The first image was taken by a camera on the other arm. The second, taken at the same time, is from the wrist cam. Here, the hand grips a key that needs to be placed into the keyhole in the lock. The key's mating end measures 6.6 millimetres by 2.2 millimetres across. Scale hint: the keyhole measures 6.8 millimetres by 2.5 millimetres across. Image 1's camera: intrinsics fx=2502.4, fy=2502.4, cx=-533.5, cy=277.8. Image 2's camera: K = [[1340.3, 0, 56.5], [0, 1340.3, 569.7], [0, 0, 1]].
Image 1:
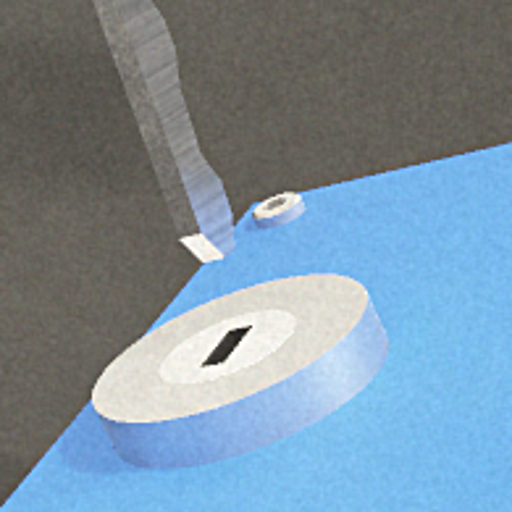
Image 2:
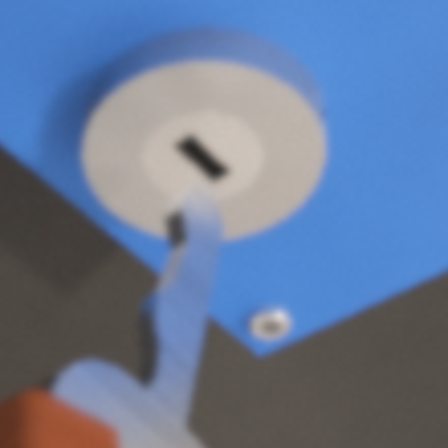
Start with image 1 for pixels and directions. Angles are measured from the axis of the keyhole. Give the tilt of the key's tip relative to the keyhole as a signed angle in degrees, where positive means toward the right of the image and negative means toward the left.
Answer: -4.9°
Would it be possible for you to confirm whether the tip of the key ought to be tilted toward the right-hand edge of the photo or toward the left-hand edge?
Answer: It ought to be tilted toward the right-hand edge.
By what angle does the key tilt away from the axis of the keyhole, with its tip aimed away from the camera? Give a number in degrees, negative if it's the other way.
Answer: -8.3
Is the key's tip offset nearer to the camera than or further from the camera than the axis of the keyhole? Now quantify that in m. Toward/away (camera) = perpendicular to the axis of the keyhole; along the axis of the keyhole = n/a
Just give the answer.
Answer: Further, 0.001 m
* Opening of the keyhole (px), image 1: [226, 346]
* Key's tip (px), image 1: [219, 256]
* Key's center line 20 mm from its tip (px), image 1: [141, 43]
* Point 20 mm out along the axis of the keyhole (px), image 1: [133, 149]
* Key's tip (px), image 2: [199, 192]
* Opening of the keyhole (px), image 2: [202, 158]
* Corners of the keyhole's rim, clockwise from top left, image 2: [172, 145], [191, 133], [231, 171], [213, 182]
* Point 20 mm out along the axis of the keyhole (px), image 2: [196, 308]
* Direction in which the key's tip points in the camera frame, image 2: [0.20, -0.80, 0.56]
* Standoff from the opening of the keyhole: 0.008 m
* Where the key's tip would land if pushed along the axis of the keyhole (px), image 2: [201, 137]
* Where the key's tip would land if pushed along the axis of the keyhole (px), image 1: [254, 330]
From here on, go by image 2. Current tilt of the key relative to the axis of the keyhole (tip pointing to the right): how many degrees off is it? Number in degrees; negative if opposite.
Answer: 6.4
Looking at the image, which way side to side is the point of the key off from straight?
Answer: Right
